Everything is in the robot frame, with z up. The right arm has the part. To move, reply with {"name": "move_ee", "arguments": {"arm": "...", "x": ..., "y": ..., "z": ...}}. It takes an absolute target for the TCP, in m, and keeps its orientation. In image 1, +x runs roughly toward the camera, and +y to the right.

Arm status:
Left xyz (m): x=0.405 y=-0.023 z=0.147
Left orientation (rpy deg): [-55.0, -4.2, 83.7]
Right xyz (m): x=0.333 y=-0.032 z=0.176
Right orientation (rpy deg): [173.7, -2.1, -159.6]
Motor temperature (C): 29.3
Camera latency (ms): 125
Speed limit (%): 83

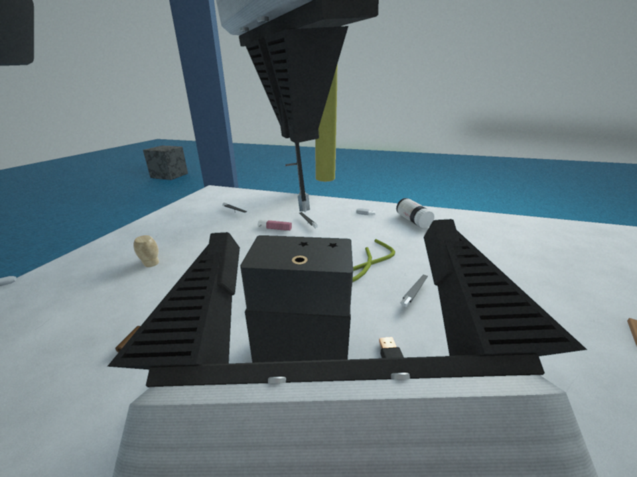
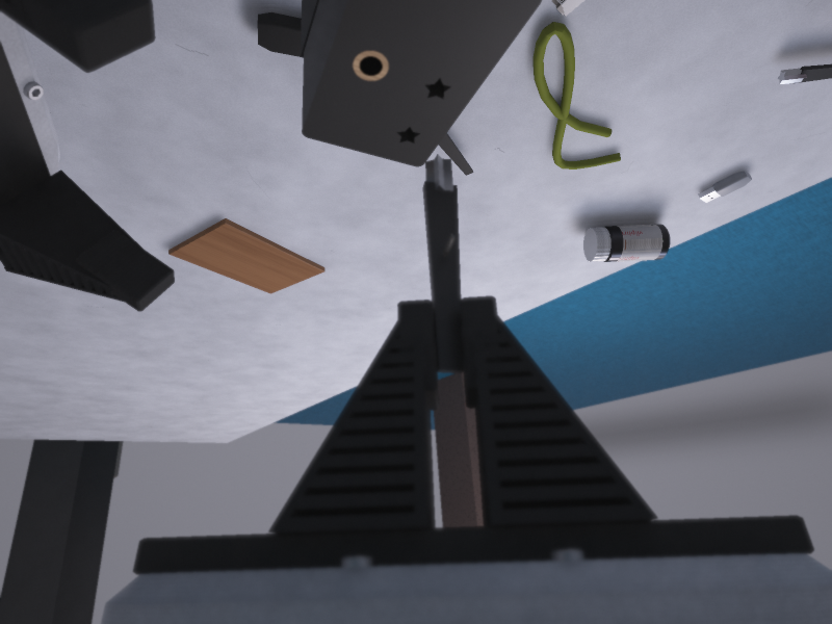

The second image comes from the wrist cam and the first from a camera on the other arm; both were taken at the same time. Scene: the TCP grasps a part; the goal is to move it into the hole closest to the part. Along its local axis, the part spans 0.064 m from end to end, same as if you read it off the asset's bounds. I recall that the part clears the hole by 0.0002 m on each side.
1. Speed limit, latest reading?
83%
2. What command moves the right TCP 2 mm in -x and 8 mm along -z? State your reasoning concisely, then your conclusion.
Now at x=0.333 y=-0.032 z=0.176
Move by x=-0.002 y=0.000 z=-0.008
x: 0.333 - 0.002 = 0.331
y: -0.032 + 0.000 = -0.032
z: 0.176 - 0.008 = 0.168
Answer: {"name": "move_ee", "arguments": {"arm": "right", "x": 0.331, "y": -0.032, "z": 0.168}}
